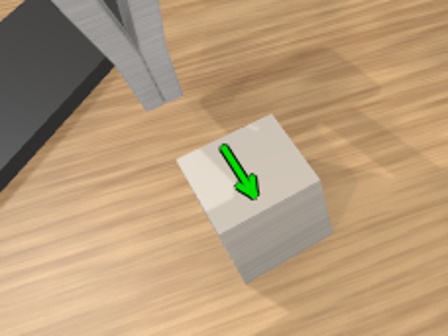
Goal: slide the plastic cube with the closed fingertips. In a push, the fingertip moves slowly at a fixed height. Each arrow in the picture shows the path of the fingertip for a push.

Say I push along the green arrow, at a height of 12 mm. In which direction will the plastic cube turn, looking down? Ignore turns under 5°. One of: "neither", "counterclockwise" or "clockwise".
neither
